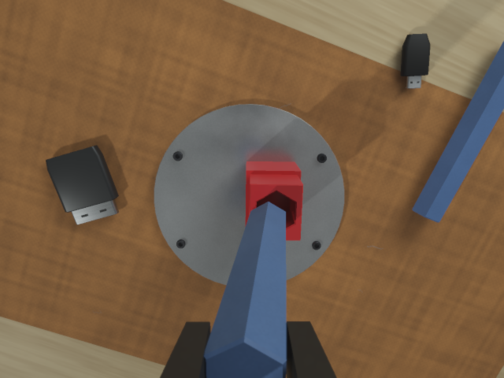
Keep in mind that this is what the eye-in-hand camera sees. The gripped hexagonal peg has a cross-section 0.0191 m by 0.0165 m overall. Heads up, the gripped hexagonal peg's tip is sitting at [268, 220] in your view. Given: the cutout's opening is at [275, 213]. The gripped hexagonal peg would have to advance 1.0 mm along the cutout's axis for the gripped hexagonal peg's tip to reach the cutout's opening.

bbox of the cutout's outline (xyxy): [256, 192, 295, 232]
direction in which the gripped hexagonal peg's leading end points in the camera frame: [0.09, -0.22, 0.97]
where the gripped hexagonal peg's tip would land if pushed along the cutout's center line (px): [268, 219]
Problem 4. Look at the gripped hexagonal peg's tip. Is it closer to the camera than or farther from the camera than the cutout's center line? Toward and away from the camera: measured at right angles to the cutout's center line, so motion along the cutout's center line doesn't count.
farther
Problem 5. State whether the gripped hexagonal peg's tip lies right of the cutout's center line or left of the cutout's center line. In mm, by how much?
4.2 mm left
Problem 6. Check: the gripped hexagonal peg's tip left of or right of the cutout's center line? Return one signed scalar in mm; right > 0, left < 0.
-4.2
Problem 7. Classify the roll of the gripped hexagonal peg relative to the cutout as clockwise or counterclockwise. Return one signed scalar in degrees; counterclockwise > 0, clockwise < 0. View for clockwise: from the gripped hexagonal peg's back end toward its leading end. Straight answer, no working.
0.7
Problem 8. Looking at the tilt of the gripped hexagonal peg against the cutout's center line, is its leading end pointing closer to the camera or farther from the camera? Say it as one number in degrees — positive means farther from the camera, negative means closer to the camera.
2.5
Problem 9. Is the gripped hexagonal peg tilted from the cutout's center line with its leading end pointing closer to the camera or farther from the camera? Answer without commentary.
farther
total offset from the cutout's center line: 5.0 mm
